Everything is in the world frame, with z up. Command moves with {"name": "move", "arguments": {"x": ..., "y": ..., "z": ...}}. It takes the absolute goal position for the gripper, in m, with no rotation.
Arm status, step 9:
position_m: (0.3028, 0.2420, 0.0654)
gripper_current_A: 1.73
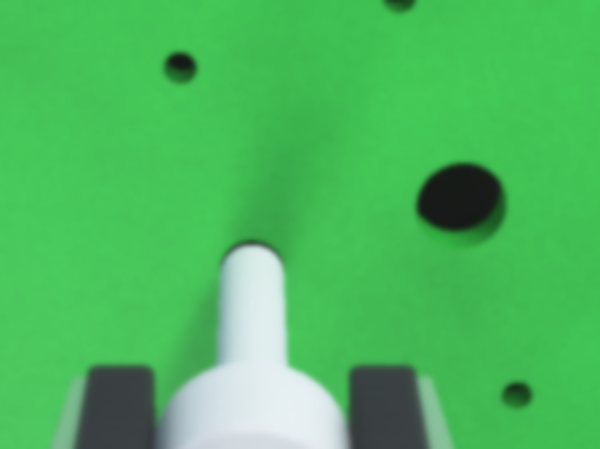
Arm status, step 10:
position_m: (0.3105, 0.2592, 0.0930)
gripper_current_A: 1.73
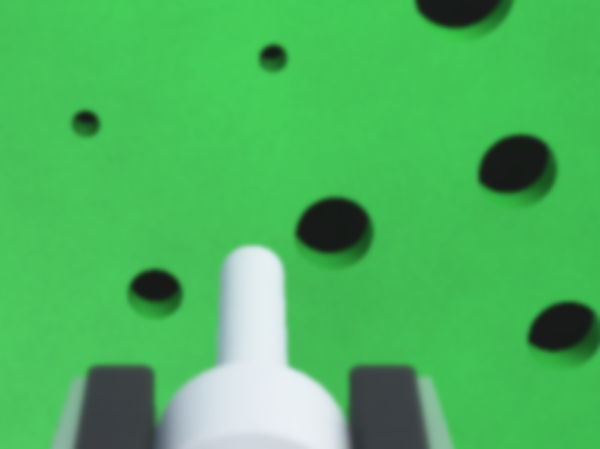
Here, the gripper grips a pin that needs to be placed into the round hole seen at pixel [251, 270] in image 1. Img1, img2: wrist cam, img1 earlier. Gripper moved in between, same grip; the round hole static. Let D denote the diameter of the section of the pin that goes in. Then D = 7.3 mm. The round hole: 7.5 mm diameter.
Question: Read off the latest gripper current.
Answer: 1.73 A
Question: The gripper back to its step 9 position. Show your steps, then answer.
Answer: Now at (0.3105, 0.2592, 0.0930)
Move by (-0.0077, -0.0172, -0.0276)
x: 0.3105 - 0.0077 = 0.3028
y: 0.2592 - 0.0172 = 0.2420
z: 0.0930 - 0.0276 = 0.0654
Answer: {"name": "move", "arguments": {"x": 0.3028, "y": 0.2420, "z": 0.0654}}
